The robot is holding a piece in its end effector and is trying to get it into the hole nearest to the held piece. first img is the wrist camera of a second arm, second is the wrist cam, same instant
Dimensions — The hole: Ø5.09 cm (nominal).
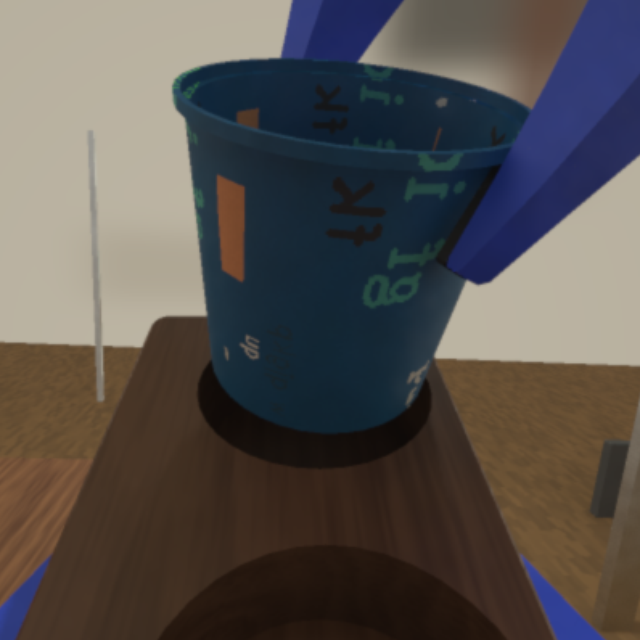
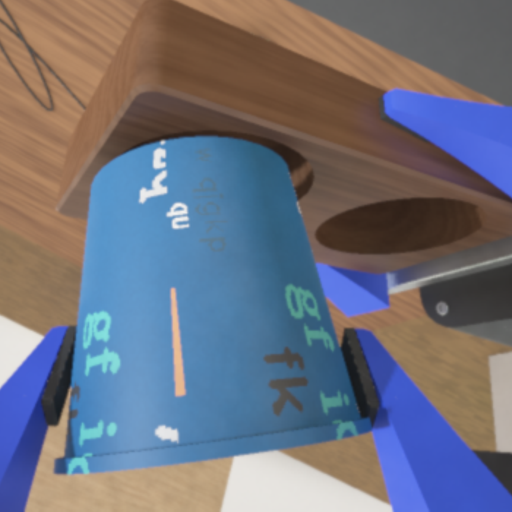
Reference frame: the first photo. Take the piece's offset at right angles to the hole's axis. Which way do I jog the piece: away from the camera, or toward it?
toward
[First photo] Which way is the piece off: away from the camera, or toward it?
away
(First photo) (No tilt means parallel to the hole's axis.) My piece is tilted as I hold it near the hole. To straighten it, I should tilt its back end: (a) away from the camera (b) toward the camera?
a
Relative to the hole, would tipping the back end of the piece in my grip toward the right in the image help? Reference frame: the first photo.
No
